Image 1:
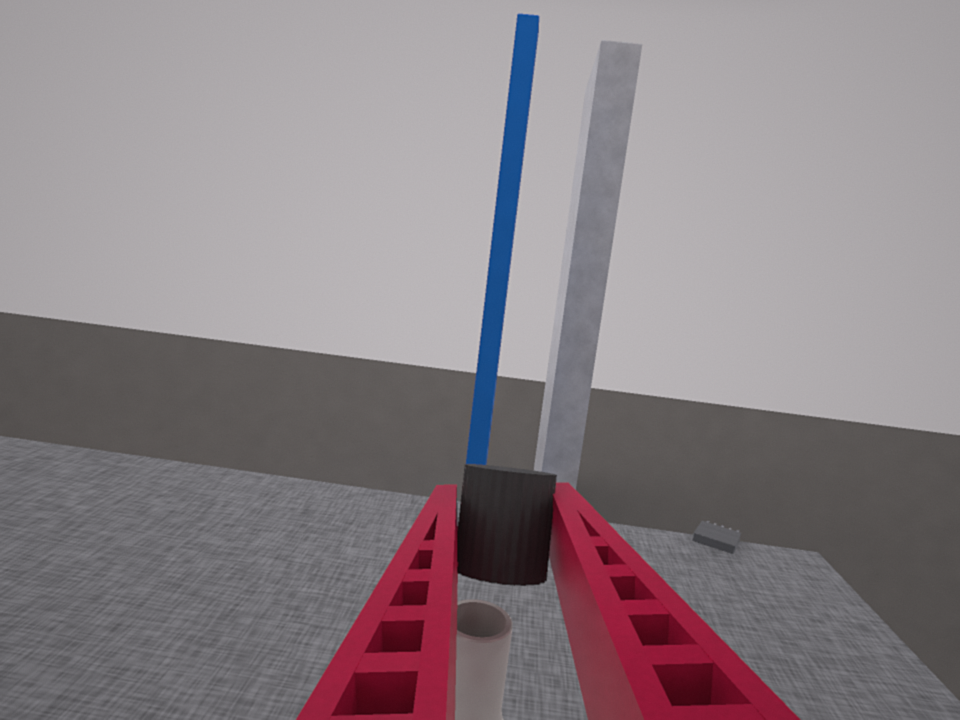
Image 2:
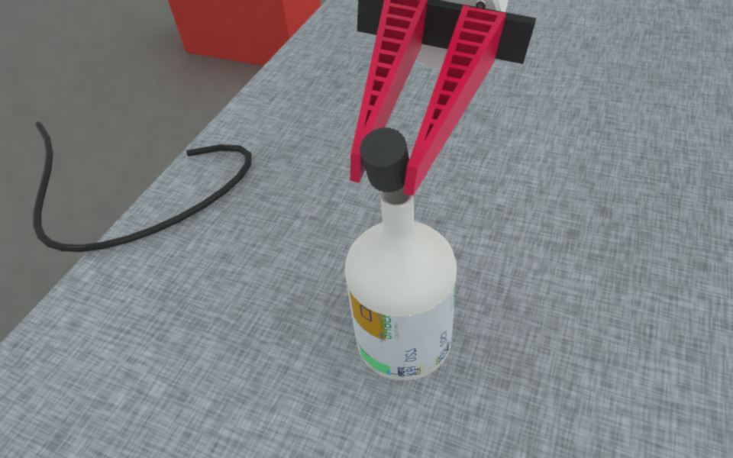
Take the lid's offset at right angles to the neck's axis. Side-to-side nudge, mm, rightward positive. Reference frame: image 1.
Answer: -3 mm

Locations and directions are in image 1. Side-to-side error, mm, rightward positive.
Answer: 3 mm

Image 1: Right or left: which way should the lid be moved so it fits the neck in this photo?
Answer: left

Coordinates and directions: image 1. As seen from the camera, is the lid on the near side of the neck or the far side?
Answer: near

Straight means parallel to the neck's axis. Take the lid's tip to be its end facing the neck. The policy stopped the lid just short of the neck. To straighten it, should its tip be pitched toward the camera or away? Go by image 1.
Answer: Its tip should be pitched away from the camera.

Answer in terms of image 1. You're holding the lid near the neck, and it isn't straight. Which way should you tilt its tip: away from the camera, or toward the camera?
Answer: away
